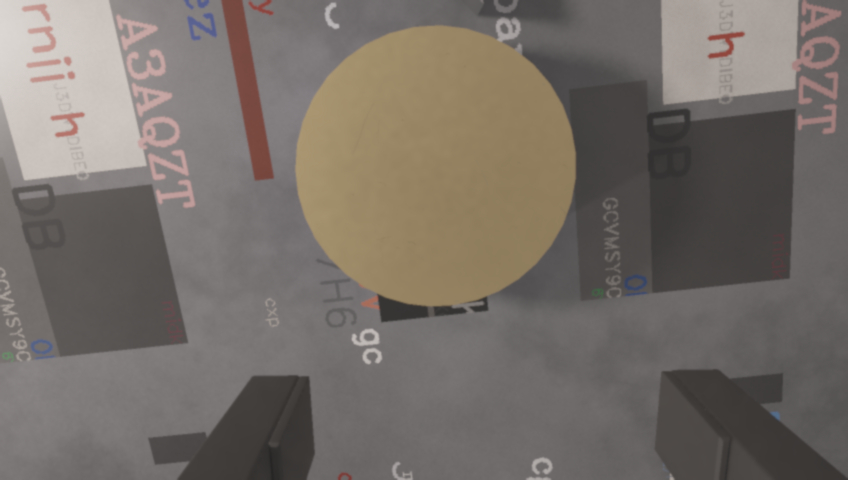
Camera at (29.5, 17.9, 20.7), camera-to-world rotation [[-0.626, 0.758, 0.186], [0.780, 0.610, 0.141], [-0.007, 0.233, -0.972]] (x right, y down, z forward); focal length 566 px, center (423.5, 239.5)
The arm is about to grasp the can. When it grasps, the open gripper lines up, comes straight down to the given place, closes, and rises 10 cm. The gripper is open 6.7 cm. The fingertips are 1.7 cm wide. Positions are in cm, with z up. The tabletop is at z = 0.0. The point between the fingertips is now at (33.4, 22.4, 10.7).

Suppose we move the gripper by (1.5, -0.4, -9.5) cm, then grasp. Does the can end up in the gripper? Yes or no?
No

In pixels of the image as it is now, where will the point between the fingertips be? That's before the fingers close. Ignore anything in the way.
(424, 297)

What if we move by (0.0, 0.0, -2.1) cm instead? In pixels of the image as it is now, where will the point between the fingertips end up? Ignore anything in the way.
(475, 364)

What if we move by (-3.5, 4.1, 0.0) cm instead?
(762, 408)

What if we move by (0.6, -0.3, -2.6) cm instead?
(446, 364)

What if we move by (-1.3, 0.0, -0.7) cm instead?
(522, 349)

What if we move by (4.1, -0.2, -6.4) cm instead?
(376, 393)
